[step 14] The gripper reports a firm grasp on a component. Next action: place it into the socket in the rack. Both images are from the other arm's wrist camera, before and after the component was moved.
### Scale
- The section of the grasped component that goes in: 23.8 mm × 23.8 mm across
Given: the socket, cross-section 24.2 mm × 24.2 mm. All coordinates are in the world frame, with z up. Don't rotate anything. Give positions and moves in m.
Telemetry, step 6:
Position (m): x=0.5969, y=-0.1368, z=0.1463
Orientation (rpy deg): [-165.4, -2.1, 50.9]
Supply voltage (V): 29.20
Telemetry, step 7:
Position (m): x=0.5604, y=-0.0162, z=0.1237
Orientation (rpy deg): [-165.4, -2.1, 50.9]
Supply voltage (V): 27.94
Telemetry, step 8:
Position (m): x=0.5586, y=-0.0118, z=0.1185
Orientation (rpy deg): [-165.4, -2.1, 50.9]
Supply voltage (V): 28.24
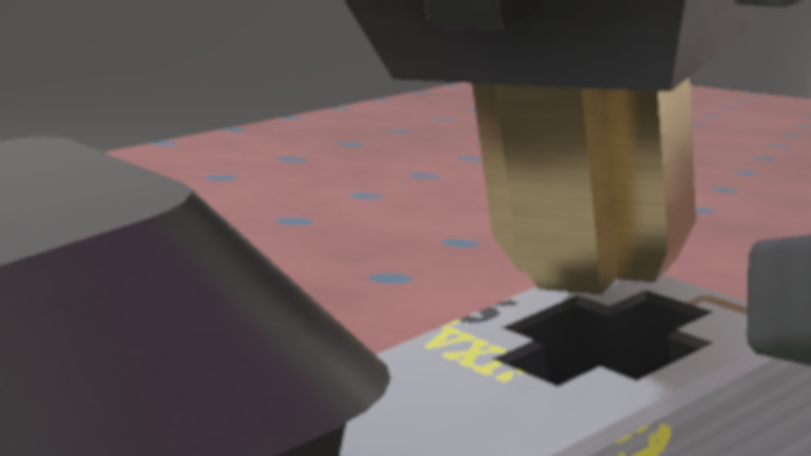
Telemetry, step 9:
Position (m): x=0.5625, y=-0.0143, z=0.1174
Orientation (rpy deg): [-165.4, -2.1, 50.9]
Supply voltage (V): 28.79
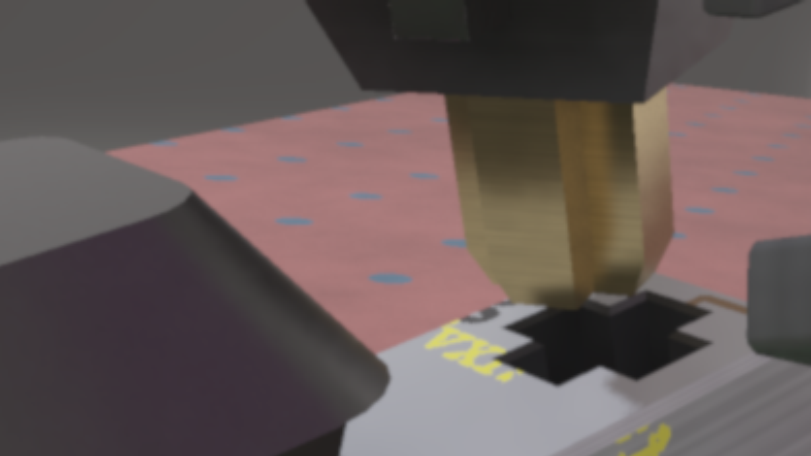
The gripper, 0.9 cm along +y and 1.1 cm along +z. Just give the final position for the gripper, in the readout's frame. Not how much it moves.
x=0.5625, y=-0.0053, z=0.1284

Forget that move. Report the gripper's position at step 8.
x=0.5586, y=-0.0118, z=0.1185
